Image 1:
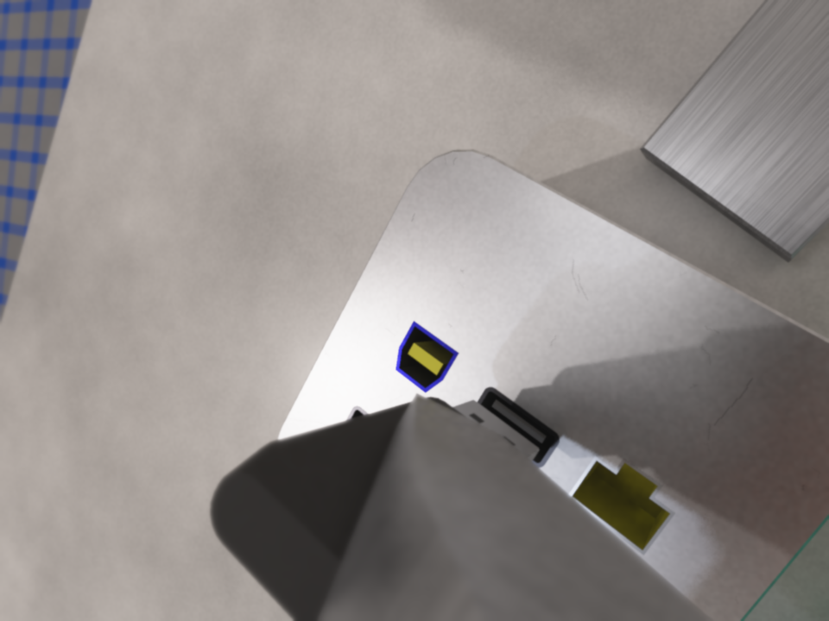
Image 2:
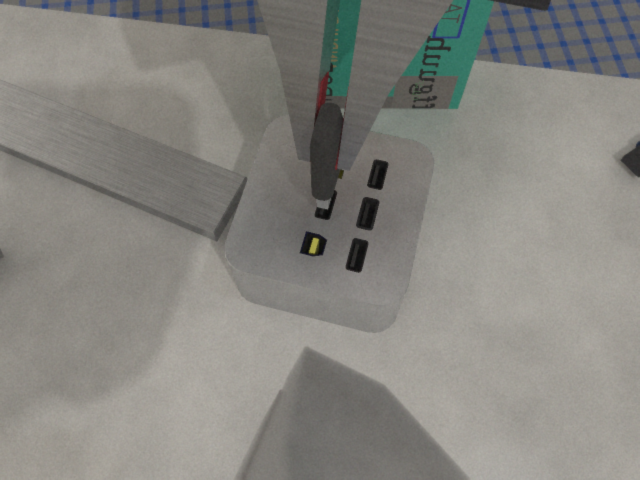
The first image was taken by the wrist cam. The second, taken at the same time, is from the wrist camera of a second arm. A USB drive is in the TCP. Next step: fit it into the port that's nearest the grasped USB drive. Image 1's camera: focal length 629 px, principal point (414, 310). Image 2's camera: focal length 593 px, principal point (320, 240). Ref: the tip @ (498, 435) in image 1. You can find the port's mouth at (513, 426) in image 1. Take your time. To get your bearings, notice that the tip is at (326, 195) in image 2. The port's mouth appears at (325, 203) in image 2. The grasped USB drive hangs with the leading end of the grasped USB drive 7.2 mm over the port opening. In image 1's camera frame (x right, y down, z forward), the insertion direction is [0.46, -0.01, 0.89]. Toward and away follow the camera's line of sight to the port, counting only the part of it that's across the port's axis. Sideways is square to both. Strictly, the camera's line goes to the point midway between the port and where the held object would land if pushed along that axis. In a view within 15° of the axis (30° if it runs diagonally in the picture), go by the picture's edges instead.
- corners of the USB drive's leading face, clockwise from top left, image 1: (473, 398), (540, 448), (524, 473), (458, 422)
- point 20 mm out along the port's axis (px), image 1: (463, 453)
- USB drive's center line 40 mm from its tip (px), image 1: (342, 517)
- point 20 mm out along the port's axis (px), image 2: (326, 178)
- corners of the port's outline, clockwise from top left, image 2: (323, 189), (335, 191), (328, 218), (315, 215)
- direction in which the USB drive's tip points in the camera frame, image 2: [0.01, 0.41, 0.91]
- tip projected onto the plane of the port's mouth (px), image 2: (326, 203)
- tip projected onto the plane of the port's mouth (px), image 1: (514, 426)
